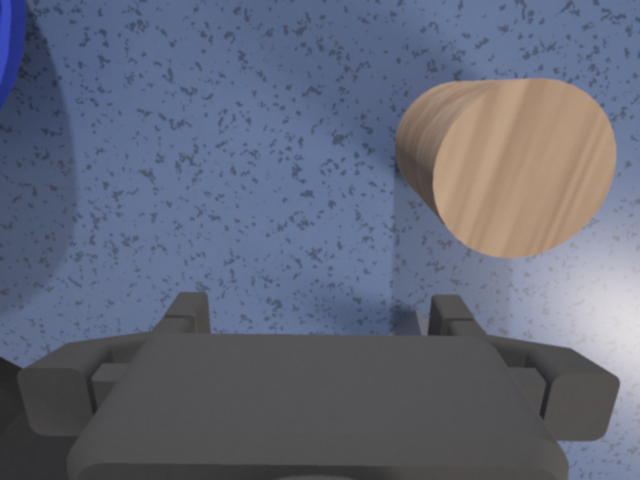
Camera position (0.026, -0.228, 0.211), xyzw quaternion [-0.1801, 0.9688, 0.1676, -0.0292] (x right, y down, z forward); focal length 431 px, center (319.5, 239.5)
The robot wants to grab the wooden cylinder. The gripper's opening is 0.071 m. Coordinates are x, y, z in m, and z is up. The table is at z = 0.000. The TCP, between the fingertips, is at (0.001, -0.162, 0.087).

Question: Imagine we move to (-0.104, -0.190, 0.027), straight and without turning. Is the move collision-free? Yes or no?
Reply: Yes

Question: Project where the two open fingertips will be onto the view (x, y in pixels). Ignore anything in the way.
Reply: (476, 272) and (629, 273)

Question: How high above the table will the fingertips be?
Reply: 0.027 m

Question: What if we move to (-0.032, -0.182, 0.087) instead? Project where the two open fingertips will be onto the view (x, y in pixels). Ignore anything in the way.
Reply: (328, 295) and (551, 298)

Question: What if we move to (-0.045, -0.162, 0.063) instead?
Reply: (339, 320) and (521, 322)
